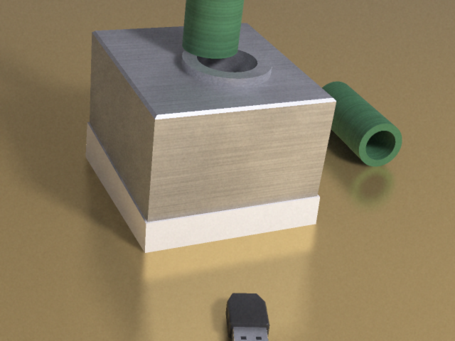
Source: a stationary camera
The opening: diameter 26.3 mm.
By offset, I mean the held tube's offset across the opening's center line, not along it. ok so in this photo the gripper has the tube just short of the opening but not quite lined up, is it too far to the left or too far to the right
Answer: too far to the left
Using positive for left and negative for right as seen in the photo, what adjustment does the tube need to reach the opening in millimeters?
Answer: -8.1 mm
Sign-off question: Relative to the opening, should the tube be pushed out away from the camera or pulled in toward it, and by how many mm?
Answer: In toward the camera, 11.0 mm
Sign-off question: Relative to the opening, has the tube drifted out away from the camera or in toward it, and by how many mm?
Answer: Out away from the camera, 11.0 mm
